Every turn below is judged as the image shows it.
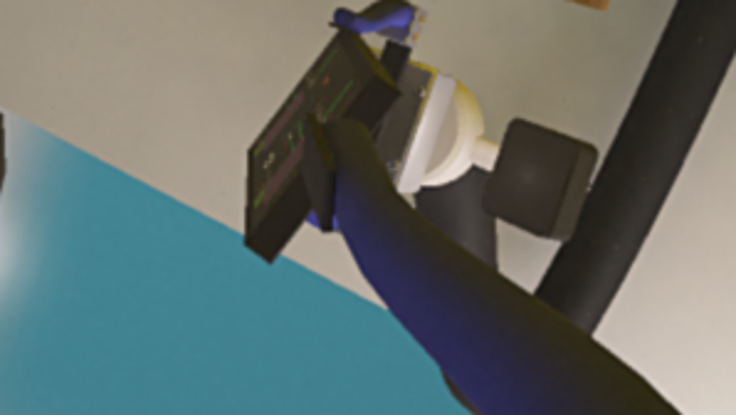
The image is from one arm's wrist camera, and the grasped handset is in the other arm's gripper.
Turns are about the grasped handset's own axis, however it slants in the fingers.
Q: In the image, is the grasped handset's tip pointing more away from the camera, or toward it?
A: Toward
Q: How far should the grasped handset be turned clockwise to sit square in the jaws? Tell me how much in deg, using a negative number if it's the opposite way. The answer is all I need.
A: -16.5
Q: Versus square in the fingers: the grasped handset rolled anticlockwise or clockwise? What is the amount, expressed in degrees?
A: Clockwise, 16.5 degrees
